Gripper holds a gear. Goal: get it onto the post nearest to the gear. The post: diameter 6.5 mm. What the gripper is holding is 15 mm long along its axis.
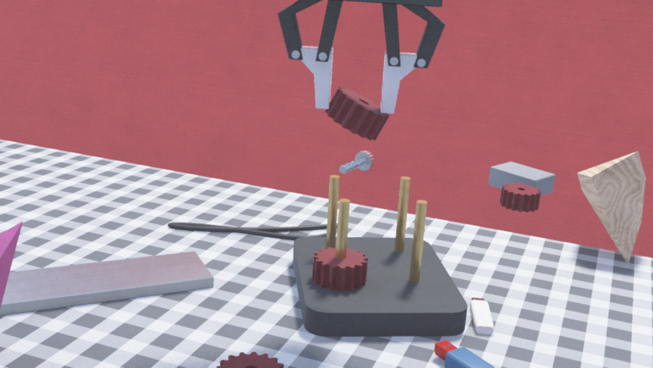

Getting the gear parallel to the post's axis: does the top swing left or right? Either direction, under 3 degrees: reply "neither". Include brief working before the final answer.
Bottom at (350, 125)
10 mm back along its center line: (359, 110)
If it were straight, that would be at (351, 107)
The difference has a component of 7.6 px right
At about 1.75 px/mm, that's 7.6 / 1.75 = 4.3 mm
Its top leans asin(4.3 / 10) = 25° that way, so its bottom points left
Answer: left
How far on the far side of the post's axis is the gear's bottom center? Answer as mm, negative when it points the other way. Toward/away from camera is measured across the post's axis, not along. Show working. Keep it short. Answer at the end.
Bottom at (350, 125), post at (344, 200)
Gap along the axis ≈ 48.0 mm
Pushed straight on, it lands at (345, 203)
Its miss has a component of 3.5 px toward the camera
Scale that way ≈ 0.55 px/mm
Offset = 3.5 / 0.55 = 6.4 mm
Answer: -6.4
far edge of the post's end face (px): (344, 198)
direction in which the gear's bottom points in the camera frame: [-0.48, 0.83, 0.28]
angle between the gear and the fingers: 26 degrees
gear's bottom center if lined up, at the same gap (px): (350, 122)
